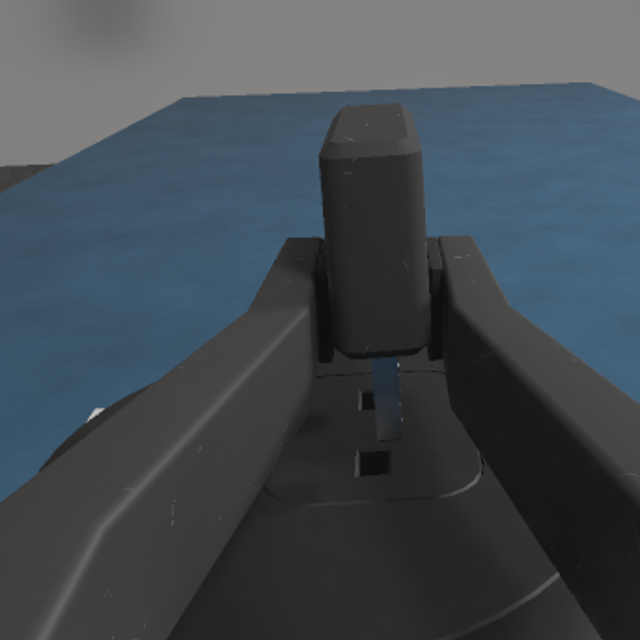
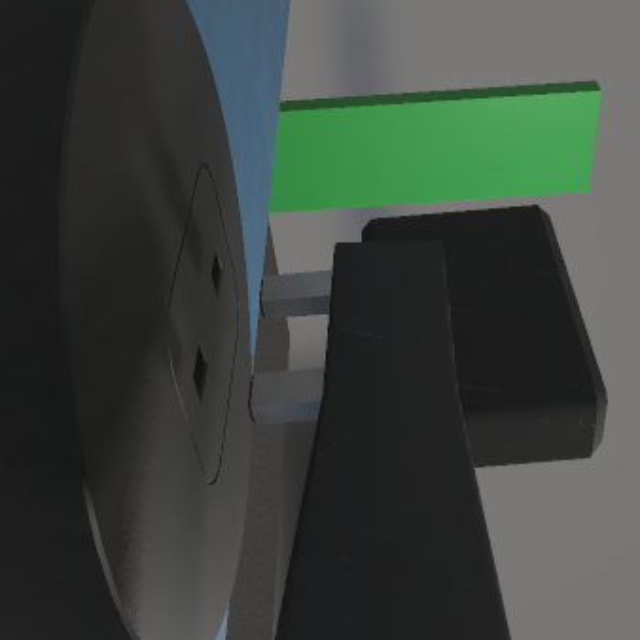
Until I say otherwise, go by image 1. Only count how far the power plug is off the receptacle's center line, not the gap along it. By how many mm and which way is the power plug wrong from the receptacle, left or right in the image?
2.9 mm right

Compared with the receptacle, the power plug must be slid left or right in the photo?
Left

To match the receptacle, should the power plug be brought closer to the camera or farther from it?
Farther
